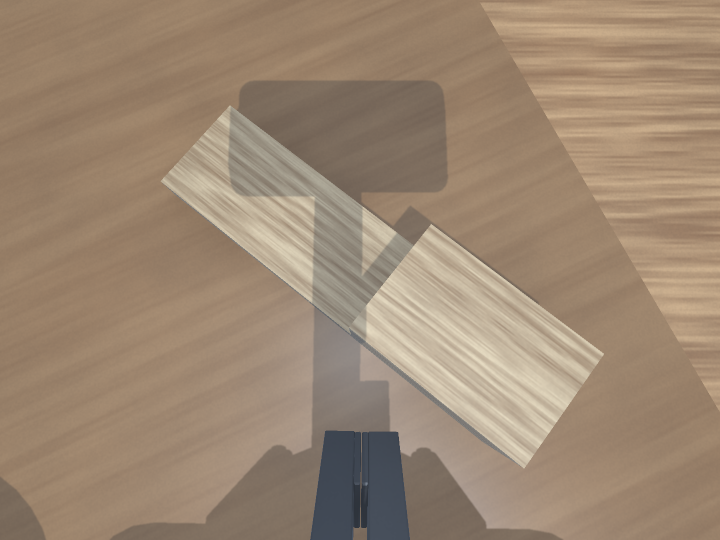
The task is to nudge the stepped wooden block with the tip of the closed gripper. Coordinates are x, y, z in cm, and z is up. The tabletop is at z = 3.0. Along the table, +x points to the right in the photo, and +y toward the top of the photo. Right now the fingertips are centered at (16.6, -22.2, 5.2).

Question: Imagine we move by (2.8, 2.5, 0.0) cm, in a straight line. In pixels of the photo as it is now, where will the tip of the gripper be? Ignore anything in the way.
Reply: (462, 360)

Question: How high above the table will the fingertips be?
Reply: 2.2 cm

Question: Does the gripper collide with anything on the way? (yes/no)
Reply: yes

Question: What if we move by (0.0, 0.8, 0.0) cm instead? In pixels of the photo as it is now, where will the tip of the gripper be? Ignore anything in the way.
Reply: (361, 422)
